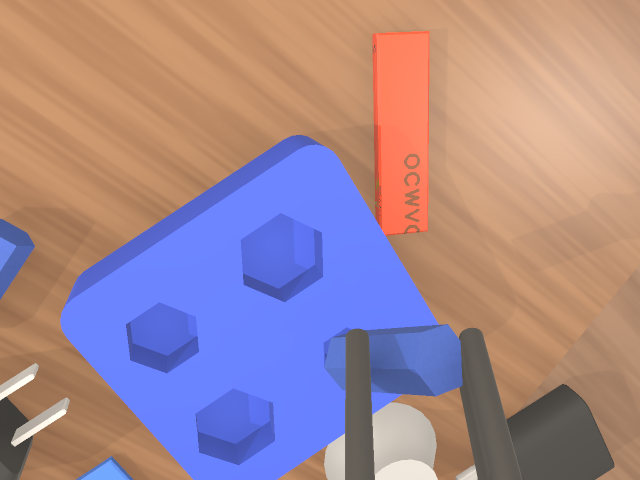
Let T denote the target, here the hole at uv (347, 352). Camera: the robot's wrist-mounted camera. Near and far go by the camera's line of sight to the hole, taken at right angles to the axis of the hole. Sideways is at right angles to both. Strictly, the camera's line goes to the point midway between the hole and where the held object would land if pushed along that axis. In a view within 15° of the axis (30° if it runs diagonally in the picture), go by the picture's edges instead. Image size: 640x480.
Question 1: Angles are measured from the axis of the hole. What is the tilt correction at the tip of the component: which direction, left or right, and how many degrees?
Right, 29.2°
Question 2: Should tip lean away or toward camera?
toward
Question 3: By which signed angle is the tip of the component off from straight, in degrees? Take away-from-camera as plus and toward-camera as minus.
+12.3°
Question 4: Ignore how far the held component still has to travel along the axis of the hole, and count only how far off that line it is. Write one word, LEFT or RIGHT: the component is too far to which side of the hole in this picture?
LEFT
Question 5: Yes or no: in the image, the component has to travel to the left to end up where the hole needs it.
No
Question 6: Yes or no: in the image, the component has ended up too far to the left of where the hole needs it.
Yes
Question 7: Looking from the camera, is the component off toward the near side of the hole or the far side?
Near side
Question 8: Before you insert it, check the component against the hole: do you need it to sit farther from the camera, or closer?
Farther
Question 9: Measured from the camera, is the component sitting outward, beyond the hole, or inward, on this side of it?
Inward
